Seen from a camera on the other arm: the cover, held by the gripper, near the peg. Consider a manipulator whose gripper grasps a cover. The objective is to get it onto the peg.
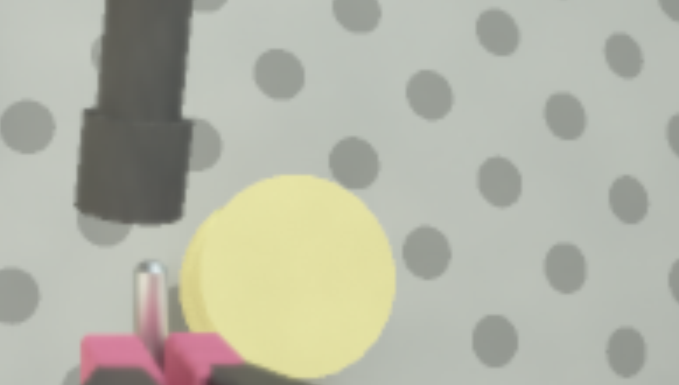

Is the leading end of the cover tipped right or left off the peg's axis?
left
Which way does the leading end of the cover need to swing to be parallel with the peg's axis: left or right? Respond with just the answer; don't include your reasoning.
right
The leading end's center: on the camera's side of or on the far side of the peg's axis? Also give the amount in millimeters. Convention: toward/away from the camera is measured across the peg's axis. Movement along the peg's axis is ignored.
Can't tell exactly from this view: probably between 4.0 mm to the camera's side and 6.0 mm to the far side. I'd look again from closer, or from another side.
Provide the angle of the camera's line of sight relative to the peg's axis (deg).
77
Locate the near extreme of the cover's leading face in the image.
(127, 224)
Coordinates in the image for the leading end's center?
(128, 211)
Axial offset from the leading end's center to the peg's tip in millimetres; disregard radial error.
7.7 mm
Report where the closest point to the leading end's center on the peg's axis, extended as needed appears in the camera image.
(151, 213)
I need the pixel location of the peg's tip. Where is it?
(151, 261)
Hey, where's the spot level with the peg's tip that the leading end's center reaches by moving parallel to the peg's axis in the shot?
(128, 259)
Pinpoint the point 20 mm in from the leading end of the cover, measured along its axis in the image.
(141, 84)
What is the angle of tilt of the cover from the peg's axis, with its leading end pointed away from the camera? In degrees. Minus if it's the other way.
+2
